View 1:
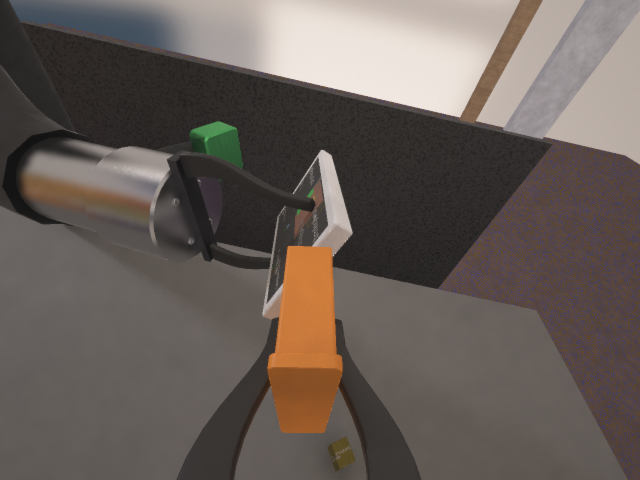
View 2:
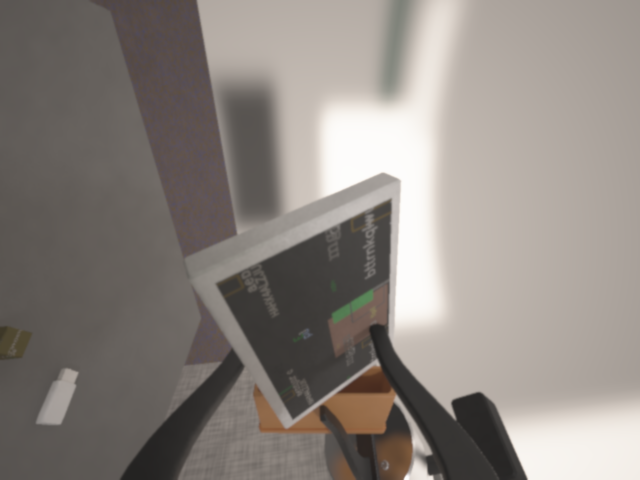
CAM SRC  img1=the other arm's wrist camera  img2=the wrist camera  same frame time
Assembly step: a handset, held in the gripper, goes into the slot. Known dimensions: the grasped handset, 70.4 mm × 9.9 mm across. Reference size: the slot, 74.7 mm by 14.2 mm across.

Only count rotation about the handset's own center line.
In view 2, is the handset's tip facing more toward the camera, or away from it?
Away
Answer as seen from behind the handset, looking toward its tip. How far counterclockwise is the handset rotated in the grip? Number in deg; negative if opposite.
31
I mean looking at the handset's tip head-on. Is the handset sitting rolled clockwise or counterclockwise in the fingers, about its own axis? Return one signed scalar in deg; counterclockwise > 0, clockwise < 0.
-31
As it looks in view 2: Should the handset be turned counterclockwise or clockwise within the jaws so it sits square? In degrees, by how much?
Clockwise, 31°
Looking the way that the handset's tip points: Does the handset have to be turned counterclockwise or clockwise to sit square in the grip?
Clockwise
